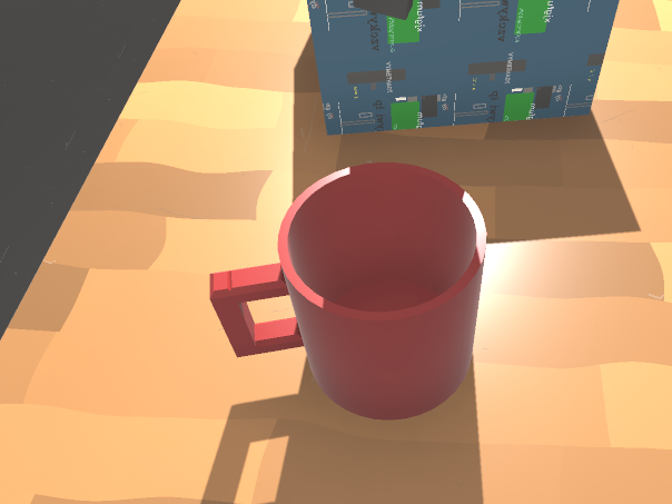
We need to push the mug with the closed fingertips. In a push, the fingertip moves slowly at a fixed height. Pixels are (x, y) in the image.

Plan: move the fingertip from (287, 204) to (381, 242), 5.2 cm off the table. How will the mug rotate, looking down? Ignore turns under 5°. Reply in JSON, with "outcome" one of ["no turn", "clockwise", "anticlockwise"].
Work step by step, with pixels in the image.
In the image, it goes mostly right.
The center of mass is at (372, 306). Projected to the push's height, it's at (369, 277).
The push's line passes above the center of mass.
Pushing right, above the center of mass, turns it clockwise.
Answer: {"outcome": "clockwise"}
